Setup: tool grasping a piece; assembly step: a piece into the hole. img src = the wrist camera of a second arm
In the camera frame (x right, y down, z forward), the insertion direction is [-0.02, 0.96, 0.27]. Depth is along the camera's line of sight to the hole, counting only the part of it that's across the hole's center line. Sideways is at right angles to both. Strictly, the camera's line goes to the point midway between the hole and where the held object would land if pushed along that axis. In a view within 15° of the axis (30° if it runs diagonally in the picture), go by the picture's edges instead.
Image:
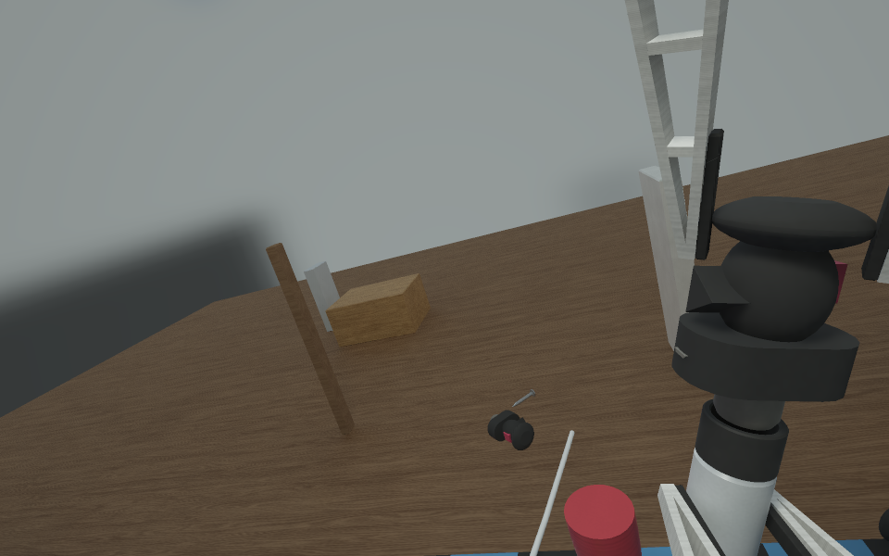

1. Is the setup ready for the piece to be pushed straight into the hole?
Yes. It's lined up and straight, so push it straight in.
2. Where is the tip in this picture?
[744, 415]
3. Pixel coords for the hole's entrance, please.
[744, 416]
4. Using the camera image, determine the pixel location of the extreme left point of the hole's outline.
[711, 406]
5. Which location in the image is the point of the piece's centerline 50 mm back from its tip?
[792, 201]
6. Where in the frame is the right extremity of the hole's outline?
[779, 426]
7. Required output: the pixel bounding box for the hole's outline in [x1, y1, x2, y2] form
[711, 400, 779, 433]
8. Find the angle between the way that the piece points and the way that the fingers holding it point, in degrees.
19°
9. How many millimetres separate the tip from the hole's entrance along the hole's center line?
0.2 mm
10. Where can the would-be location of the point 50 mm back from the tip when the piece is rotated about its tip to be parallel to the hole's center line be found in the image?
[792, 201]
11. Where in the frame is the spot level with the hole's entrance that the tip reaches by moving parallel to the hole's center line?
[744, 416]
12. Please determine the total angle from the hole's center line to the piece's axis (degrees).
0°
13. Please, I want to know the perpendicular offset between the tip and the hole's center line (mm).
0.1 mm
